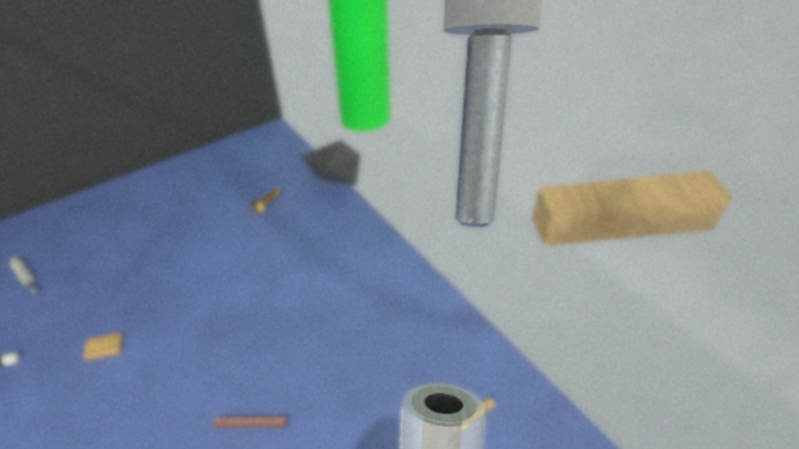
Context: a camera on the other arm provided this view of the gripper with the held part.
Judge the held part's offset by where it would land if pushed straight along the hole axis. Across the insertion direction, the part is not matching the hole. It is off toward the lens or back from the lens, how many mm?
Toward the lens, 1.4 mm.
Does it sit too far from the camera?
No.
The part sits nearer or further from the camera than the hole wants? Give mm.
Nearer, 1.4 mm.
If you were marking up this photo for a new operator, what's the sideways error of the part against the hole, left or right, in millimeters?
Right, 1.8 mm
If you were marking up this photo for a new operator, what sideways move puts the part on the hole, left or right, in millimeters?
Left, 1.8 mm
